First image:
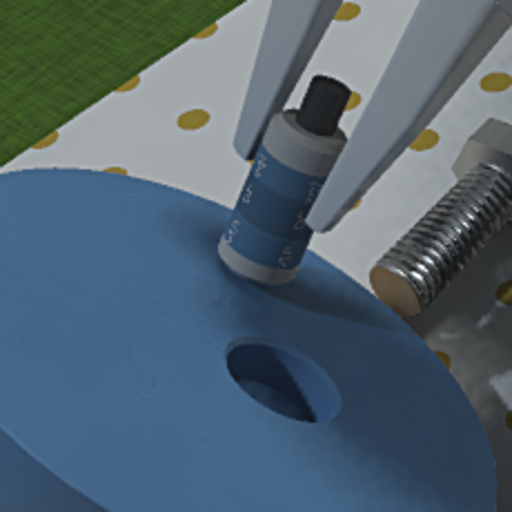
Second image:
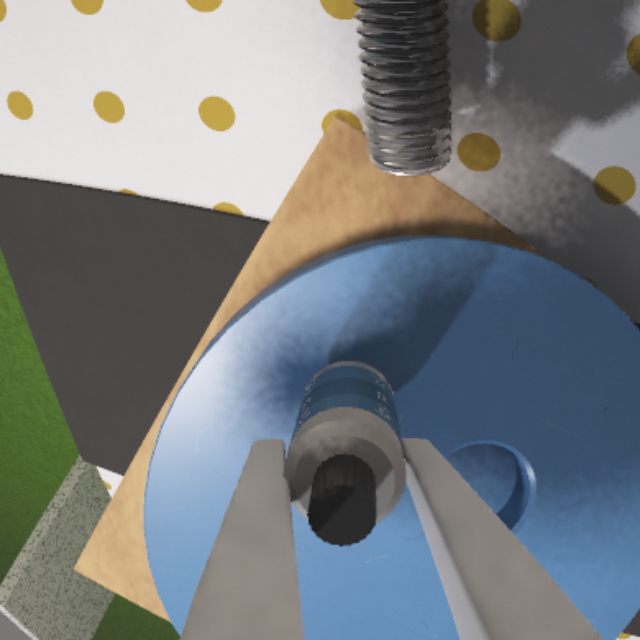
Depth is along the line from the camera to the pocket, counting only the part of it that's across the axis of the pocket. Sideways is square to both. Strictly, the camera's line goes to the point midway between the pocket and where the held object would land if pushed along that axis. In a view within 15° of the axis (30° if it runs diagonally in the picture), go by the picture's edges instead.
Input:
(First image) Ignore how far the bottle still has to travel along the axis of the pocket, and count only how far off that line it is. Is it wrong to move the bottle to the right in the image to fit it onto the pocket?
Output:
No
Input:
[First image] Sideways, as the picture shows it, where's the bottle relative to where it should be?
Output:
Too far left
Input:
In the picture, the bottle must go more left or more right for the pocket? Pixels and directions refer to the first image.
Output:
More right
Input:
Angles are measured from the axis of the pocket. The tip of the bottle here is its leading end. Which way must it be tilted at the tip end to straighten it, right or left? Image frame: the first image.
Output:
left
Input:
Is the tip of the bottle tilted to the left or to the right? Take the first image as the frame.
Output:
The tip is tilted to the right.
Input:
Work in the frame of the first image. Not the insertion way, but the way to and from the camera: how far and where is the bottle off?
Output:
39 mm too far from the camera
